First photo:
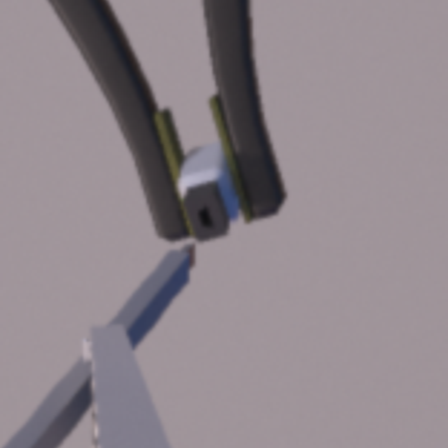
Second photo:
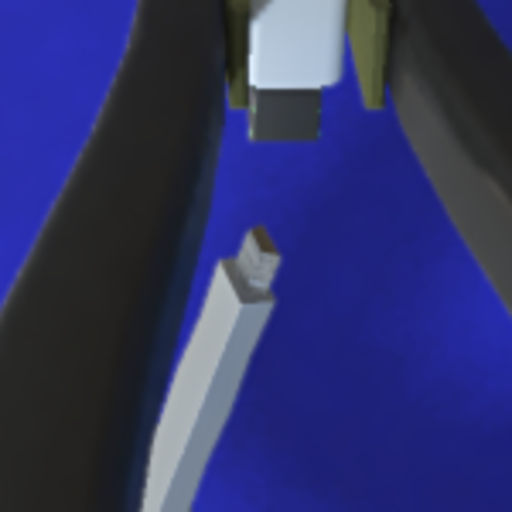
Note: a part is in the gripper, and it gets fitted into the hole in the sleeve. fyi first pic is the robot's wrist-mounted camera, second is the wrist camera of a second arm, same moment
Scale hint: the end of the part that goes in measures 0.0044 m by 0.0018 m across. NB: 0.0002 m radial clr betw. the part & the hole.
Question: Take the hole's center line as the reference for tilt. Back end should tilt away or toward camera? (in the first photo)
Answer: toward
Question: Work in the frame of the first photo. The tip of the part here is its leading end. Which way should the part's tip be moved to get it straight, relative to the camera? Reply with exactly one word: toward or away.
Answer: away
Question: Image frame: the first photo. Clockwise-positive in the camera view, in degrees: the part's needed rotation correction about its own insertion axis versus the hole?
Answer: -19°
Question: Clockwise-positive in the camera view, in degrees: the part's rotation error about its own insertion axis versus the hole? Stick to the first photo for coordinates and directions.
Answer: 19°
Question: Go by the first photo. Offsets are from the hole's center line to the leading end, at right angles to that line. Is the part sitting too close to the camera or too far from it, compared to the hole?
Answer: Too close
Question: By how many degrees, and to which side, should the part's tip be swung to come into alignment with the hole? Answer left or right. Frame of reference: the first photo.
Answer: 15 degrees, left
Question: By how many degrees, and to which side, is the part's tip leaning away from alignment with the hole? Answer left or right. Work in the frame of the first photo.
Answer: 15 degrees, right
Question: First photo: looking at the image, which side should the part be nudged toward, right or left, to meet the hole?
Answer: right
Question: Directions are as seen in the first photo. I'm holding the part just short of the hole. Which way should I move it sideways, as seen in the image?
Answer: Right.
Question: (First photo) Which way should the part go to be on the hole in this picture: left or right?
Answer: right
